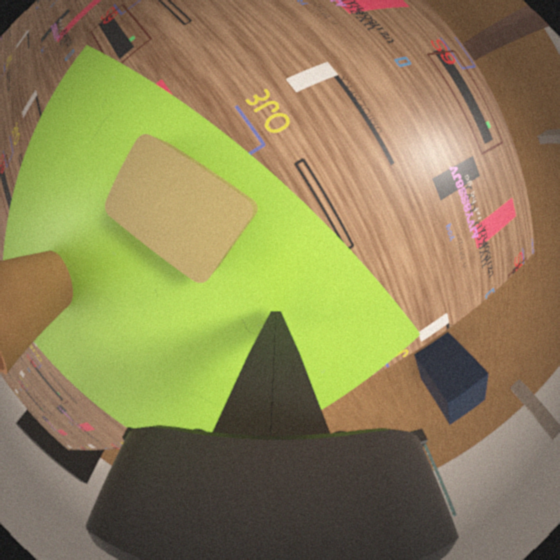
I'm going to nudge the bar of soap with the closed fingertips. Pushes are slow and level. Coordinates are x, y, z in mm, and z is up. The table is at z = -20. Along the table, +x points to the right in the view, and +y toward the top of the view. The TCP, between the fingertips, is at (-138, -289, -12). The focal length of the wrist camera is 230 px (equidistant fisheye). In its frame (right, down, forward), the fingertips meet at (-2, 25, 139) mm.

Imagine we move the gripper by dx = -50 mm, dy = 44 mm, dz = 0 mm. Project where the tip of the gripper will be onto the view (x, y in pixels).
(188, 251)

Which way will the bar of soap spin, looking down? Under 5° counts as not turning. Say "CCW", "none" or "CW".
CW
